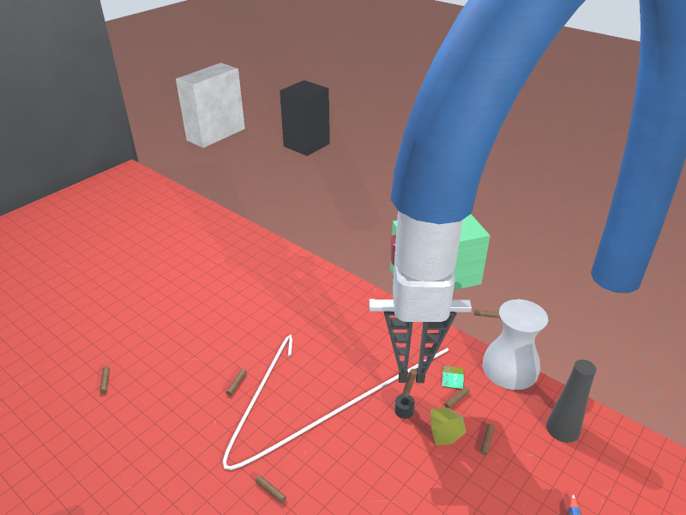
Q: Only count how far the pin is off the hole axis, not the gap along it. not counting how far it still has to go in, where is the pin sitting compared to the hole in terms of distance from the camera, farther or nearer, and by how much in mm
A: farther, 2.9 mm

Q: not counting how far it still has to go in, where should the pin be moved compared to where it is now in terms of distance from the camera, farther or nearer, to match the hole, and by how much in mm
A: nearer, 2.9 mm

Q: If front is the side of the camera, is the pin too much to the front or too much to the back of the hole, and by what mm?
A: Too much to the back, 2.9 mm.

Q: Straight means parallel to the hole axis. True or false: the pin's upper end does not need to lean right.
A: true
